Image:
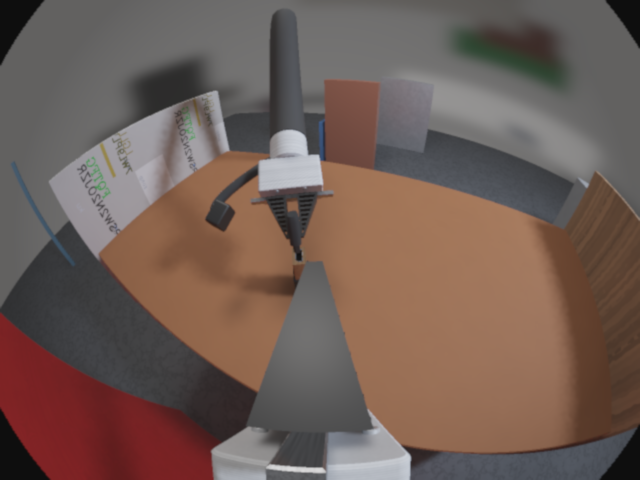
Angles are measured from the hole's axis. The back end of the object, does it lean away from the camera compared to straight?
Yes

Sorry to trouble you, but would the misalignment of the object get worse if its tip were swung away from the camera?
No

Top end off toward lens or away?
away
